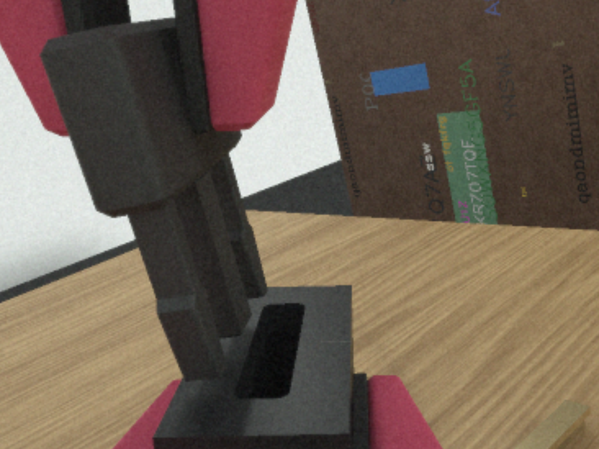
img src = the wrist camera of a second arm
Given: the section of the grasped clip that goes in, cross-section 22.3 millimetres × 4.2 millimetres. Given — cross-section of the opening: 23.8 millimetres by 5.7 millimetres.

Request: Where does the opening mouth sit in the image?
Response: x=274, y=344
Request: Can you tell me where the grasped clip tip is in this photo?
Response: x=231, y=330
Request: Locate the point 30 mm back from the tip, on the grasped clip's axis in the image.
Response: x=150, y=68
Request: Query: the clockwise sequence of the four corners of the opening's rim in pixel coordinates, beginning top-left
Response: x=264, y=304, x=306, y=303, x=288, y=398, x=231, y=399
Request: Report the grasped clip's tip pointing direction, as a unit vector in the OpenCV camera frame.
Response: [0.21, 0.92, 0.32]
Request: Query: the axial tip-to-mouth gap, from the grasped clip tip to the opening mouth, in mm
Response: 2.5 mm
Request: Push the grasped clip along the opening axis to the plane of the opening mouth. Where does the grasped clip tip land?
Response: x=232, y=350
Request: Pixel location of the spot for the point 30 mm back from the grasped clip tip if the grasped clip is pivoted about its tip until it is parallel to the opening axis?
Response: x=208, y=61
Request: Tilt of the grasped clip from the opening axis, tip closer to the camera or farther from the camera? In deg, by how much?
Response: Farther, 1°
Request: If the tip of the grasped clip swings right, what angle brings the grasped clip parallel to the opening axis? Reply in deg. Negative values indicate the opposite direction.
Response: -11
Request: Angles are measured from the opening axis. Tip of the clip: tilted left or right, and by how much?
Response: Right by 11°
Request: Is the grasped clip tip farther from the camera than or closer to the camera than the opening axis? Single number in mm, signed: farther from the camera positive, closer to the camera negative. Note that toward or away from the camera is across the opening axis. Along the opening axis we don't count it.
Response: -0.4
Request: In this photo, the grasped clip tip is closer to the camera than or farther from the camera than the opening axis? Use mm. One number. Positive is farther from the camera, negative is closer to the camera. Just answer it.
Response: -0.4
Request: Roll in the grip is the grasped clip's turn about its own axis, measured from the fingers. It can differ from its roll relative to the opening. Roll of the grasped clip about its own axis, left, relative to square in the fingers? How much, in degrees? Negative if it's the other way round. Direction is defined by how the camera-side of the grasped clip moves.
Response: +3
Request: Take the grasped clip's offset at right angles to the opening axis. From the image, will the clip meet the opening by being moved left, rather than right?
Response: No
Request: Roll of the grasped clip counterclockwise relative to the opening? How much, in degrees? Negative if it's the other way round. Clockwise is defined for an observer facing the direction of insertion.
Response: -7
